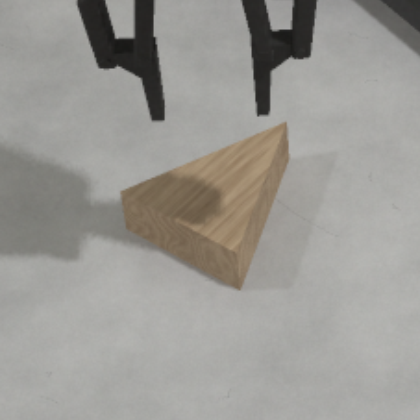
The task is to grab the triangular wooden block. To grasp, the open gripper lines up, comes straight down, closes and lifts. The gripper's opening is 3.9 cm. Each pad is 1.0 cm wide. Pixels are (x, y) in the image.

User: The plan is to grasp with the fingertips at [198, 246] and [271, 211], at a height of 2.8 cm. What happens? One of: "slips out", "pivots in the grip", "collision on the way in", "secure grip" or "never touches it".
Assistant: never touches it
